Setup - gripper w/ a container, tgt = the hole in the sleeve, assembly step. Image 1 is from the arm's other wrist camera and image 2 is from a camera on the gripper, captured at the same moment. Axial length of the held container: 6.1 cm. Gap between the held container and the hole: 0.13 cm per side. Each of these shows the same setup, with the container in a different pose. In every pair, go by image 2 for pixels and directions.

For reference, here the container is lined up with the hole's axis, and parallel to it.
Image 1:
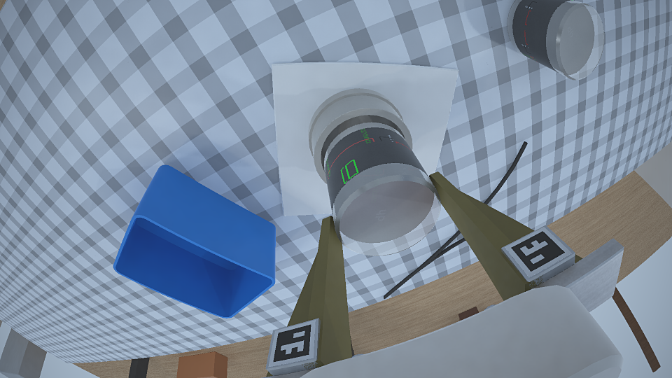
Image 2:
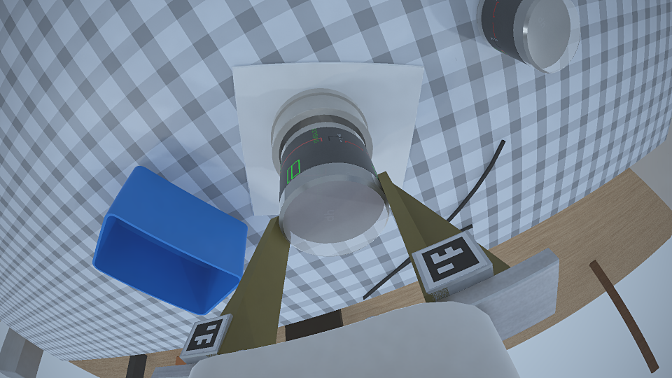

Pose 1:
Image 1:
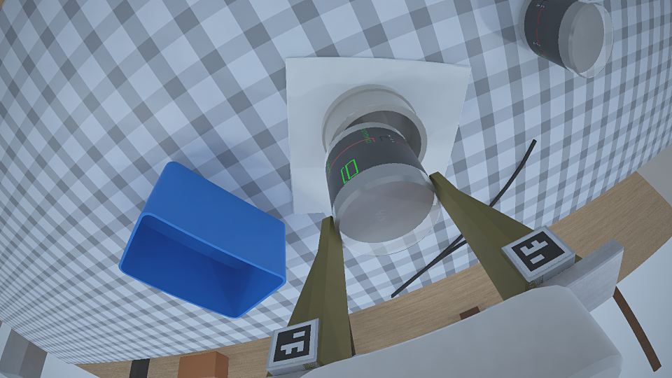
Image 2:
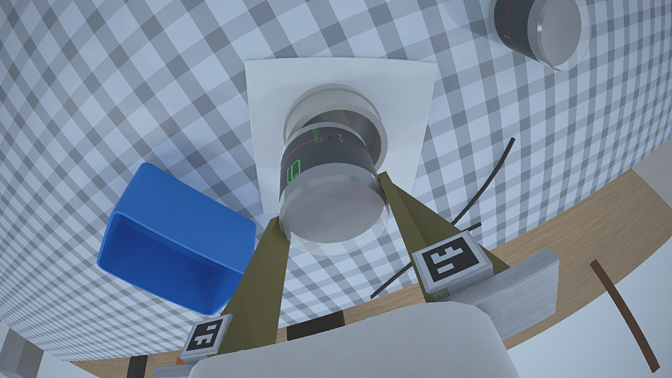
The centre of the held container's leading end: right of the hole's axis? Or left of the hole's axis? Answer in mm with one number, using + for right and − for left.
-10

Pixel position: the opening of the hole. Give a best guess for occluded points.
[337, 151]
